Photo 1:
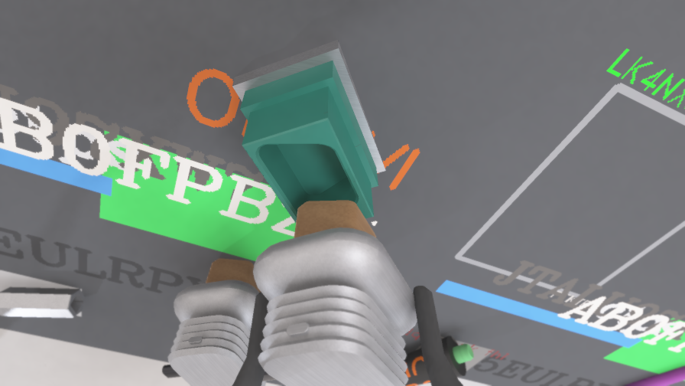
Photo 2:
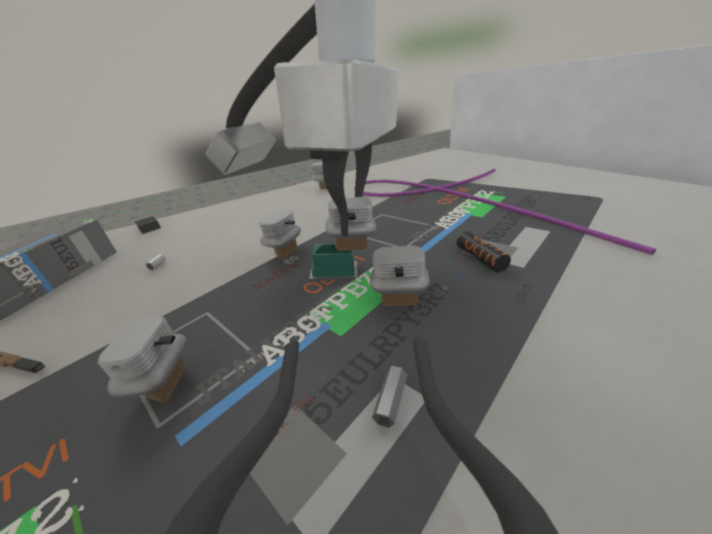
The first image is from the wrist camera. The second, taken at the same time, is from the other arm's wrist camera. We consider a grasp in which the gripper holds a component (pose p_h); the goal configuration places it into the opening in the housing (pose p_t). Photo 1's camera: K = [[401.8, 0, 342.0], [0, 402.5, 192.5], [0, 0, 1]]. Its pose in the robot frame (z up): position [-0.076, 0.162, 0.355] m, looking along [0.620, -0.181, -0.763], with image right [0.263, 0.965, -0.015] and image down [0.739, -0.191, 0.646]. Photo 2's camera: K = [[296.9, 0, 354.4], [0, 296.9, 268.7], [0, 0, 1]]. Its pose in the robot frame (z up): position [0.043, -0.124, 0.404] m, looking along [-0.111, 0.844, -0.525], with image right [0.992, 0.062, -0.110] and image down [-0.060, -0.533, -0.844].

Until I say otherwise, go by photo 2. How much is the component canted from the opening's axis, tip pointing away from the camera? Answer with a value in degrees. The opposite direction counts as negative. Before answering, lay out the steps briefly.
If it were straight, the component would be seen about 63° from end-on
It's seen about 60° from end-on
Its tail end leans 63 - 60 = 3° nearer to the camera, so its tip points further from the camera
Answer: 3

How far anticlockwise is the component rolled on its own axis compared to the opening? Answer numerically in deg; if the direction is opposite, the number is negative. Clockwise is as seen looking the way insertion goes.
4

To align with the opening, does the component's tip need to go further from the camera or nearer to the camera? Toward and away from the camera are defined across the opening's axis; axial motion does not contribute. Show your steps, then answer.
Photo 2: tip at (351, 246), opening at (332, 248)
Photo 1: tip at (344, 224), opening at (313, 184)
Let g be the gap along the axis, d the offset away from photo 2's camera, and s the offset to the right in photo 2
s ≈ 18.3 mm
In photo 2 it looks 1.0 mm out along the axis: 0.89 g + 0.46 d - 0.02 s = 1.0
In photo 1 it looks 9.8 mm across the axis (right is positive): 0.89 d + 0.45 s = 9.8
Solving: g = 0.6 mm, d = 1.8 mm
Answer: nearer
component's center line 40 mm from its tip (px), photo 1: (339, 356)
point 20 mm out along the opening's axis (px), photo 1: (311, 242)
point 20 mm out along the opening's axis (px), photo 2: (331, 230)
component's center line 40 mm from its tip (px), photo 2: (350, 209)
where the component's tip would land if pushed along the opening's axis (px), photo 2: (351, 247)
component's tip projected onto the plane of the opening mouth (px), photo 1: (344, 222)

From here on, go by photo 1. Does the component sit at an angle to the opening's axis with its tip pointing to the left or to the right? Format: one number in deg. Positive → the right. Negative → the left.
3

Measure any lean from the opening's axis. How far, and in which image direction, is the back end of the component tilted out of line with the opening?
3° to the left
